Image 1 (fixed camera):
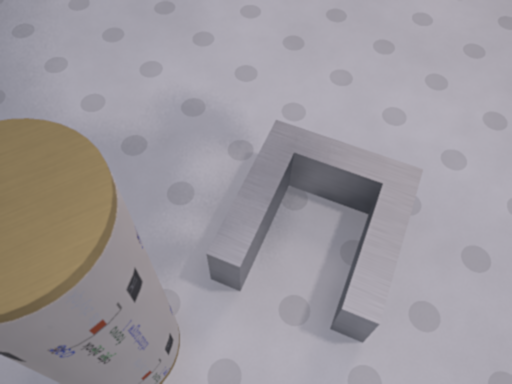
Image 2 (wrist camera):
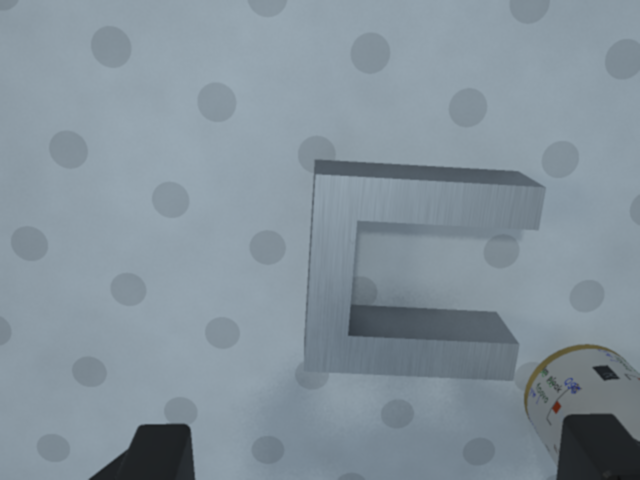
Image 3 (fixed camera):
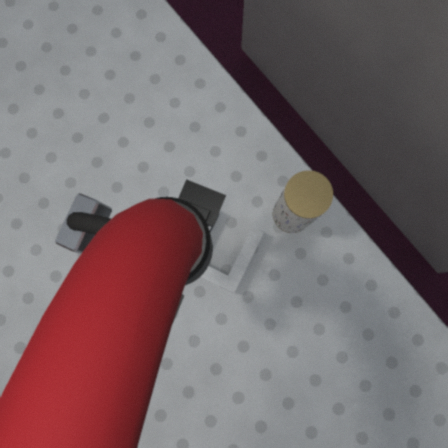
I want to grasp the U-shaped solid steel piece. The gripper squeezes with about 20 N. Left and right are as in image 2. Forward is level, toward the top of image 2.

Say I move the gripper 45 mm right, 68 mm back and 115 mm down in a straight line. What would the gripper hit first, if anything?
The can
